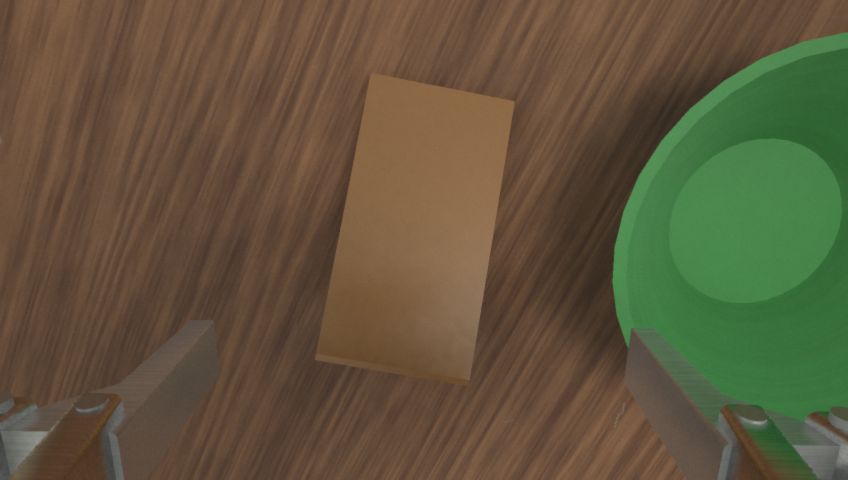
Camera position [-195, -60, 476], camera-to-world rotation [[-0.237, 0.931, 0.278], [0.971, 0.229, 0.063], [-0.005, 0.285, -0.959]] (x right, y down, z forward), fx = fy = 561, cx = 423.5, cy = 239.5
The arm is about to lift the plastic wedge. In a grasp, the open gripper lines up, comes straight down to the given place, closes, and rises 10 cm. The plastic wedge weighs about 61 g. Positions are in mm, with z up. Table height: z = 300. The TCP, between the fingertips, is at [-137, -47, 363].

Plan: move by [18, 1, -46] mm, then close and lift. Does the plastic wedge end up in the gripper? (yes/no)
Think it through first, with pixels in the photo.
Open fingertips: [264, 331] and [558, 336]
Their height above the table: 17 mm
Way in: clear.
The fingers overlap it by 19 mm from their tips.
Width at the pads: 44 mm
Once gripped, the pads press on it head-on.
Weight: about 61 g
Center of mass: [412, 254], 26 mm horizontally from the middle of where it's gripped
The pads can hold that.
Answer: yes

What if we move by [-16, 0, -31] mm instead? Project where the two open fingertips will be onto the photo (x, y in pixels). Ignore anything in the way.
[266, 241] and [608, 247]

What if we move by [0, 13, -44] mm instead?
[311, 289] and [618, 294]
